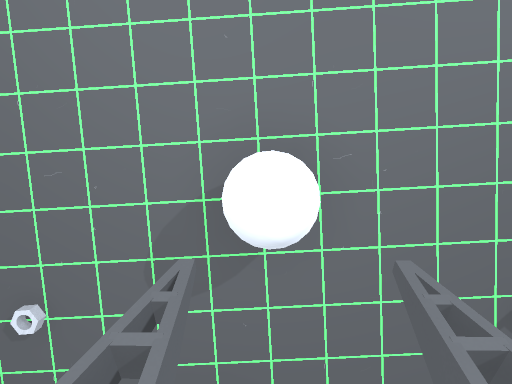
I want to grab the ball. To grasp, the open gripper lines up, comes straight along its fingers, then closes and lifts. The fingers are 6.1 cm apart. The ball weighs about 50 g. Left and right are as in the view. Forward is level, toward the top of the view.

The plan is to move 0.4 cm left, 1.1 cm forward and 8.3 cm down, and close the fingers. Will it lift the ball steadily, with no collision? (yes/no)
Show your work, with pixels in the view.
Open fingertips: (217, 196) and (328, 197)
Their height above the table: 3.0 cm
Way in: clear.
The fingers overlap it by 2.5 cm from their tips.
Width at the pads: 5.3 cm
Once gripped, the pads press on it about 15° from head-on.
Weight: about 50 g
Center of mass: (270, 199)
The pads can hold that.
Answer: yes
